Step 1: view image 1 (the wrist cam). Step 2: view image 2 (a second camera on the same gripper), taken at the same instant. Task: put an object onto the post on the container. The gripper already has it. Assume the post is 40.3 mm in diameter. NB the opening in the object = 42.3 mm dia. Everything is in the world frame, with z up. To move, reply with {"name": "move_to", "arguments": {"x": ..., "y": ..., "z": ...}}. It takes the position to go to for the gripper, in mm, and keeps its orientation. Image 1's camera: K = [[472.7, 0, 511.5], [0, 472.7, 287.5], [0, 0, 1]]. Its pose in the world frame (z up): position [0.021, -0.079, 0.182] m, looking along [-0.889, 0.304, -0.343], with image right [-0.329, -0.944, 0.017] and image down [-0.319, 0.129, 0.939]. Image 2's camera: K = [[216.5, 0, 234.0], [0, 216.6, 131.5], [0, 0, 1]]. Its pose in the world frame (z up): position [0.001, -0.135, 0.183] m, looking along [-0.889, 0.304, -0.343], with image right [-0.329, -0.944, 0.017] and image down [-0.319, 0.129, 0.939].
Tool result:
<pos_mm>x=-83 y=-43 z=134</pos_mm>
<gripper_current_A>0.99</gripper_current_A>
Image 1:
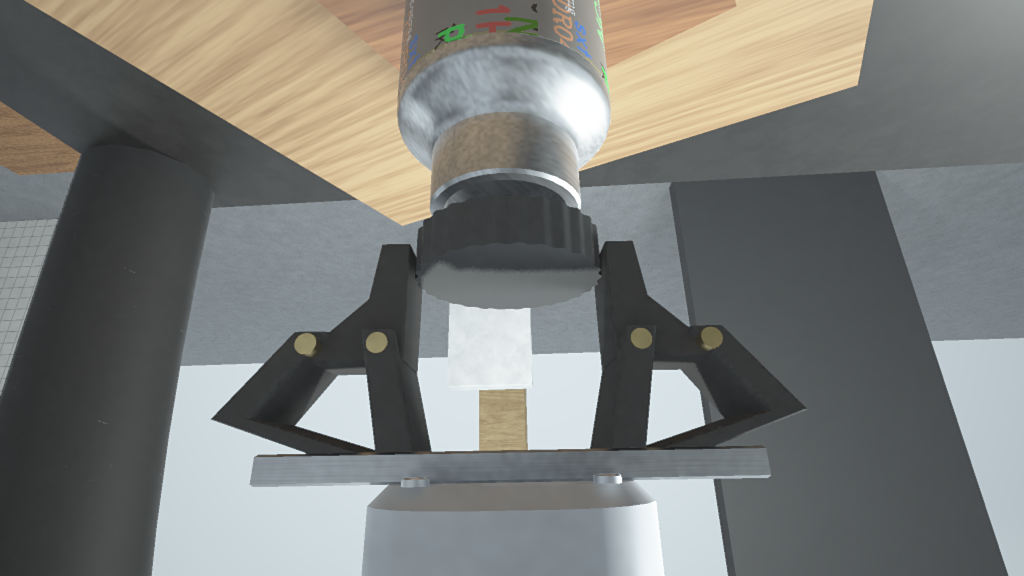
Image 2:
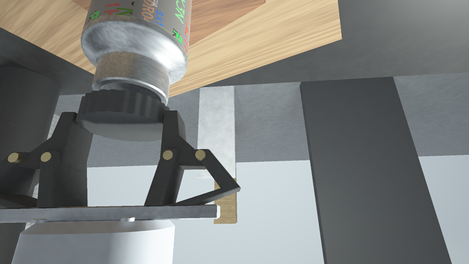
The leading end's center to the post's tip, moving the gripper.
{"name": "move_to", "arguments": {"x": -84, "y": -42, "z": 126}}
